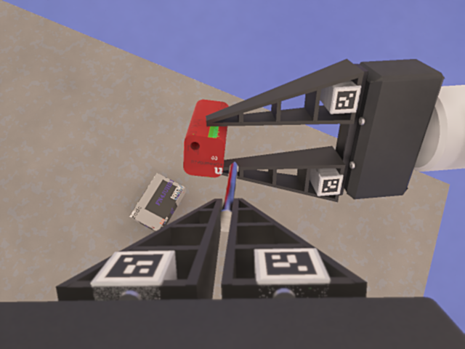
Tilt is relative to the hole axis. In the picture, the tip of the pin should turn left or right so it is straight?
left
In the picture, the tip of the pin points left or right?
right
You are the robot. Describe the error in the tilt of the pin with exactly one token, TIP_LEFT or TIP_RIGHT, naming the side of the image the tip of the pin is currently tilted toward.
TIP_RIGHT
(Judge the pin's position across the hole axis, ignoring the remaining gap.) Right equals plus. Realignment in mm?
-26.5 mm
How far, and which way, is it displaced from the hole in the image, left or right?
26.5 mm right
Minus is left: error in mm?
26.5 mm
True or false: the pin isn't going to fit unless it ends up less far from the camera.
True
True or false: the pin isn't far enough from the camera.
False
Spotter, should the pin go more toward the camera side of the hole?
Yes
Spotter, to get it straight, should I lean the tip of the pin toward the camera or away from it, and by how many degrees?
Toward the camera, 8°
